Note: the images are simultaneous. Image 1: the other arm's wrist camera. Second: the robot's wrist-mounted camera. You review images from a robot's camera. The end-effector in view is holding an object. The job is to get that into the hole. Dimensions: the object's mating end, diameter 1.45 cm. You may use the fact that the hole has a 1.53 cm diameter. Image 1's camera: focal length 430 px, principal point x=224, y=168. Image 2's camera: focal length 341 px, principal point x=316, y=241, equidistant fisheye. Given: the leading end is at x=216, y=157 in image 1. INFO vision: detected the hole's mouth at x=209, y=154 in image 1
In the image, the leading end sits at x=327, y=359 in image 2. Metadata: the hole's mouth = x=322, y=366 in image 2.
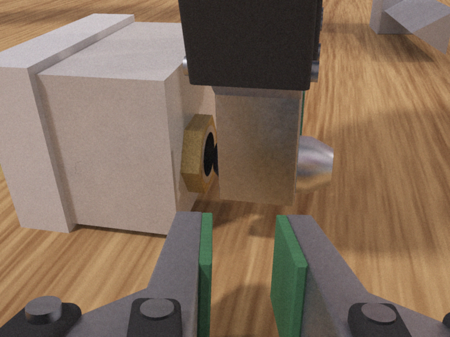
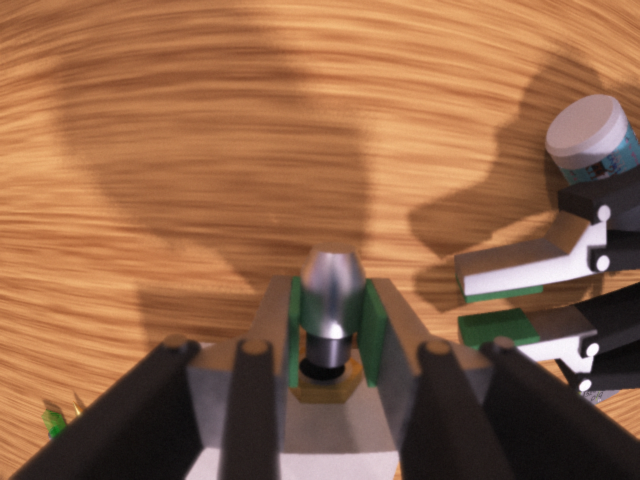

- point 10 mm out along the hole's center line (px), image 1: x=238, y=156
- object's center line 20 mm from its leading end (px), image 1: x=276, y=162
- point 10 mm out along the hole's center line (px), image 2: x=323, y=341
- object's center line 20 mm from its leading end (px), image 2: x=331, y=304
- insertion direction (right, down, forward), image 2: [-0.04, 0.96, 0.26]
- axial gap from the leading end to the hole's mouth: 2.9 mm
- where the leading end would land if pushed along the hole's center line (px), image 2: x=327, y=366
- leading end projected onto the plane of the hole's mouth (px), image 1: x=207, y=156

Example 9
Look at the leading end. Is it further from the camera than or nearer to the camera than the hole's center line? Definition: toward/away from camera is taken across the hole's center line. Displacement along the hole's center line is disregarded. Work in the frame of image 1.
nearer

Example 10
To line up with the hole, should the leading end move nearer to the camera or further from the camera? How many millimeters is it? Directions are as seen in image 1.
1.4 mm further
